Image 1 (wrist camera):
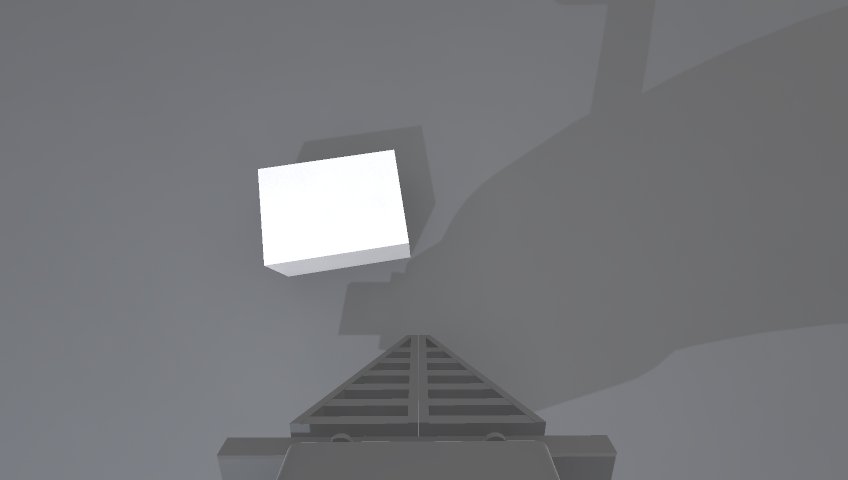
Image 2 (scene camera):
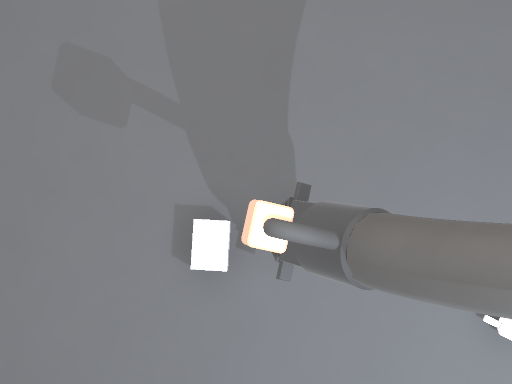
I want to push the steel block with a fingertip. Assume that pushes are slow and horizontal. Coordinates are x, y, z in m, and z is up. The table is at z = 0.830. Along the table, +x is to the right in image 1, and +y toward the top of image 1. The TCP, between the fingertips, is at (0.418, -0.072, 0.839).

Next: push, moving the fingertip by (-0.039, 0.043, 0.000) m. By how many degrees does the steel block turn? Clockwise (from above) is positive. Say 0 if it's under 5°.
25

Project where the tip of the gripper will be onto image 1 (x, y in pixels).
(316, 232)
